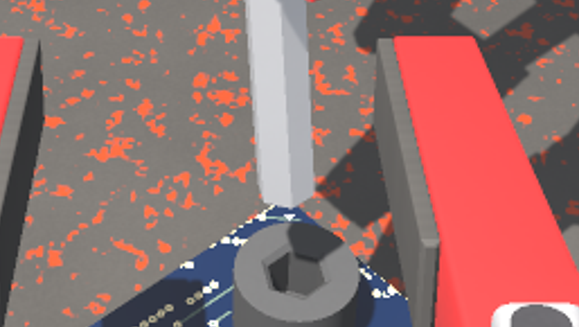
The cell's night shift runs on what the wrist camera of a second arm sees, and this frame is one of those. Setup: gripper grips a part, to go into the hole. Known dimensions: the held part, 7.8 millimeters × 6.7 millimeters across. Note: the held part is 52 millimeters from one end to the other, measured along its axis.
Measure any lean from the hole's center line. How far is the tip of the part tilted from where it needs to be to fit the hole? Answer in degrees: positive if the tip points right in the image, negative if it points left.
+5°
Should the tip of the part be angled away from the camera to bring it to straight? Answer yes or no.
yes
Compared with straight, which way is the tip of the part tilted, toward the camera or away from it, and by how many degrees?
Toward the camera, 6°
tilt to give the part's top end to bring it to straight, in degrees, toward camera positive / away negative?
+6°
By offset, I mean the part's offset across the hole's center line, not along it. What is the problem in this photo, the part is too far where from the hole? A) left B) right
A
